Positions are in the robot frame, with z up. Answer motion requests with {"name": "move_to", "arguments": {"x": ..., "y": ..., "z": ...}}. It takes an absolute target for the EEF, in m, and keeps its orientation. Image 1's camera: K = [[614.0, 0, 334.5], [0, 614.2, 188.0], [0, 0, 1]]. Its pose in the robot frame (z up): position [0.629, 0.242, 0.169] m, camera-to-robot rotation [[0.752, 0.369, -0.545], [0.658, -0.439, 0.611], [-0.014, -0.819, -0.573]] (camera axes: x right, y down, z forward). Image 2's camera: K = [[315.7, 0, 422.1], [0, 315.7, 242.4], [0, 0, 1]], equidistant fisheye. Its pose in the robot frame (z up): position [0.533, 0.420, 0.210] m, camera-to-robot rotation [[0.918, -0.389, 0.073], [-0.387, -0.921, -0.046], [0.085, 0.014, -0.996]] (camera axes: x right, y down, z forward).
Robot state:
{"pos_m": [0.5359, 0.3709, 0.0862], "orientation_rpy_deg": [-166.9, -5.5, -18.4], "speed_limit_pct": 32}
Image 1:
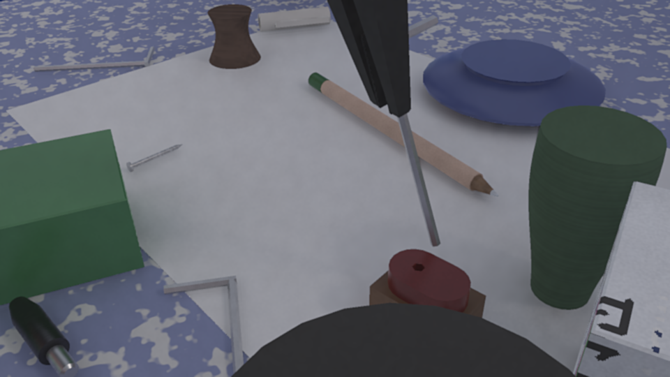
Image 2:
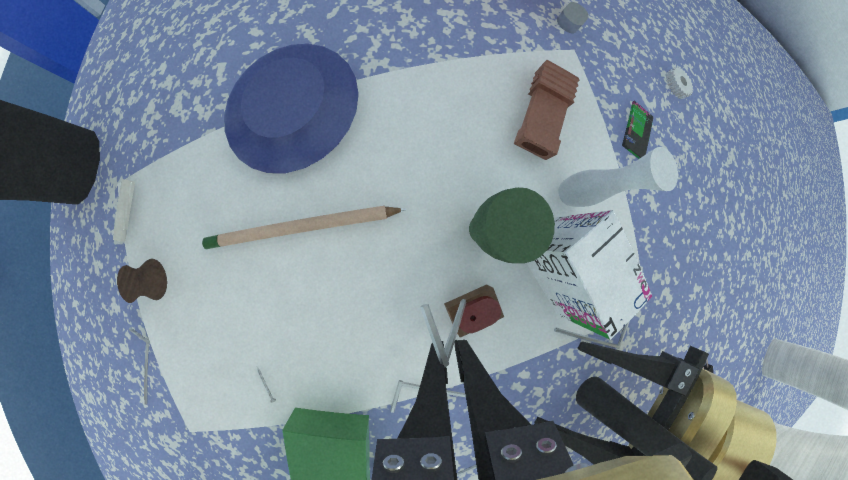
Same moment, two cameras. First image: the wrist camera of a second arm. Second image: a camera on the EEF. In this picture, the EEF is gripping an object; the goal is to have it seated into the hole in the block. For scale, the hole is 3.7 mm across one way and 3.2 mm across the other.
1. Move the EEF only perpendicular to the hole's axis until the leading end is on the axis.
{"name": "move_to", "arguments": {"x": 0.5374, "y": 0.3594, "z": 0.0862}}
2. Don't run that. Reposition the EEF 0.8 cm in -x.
{"name": "move_to", "arguments": {"x": 0.5279, "y": 0.3709, "z": 0.0862}}
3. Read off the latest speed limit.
32%
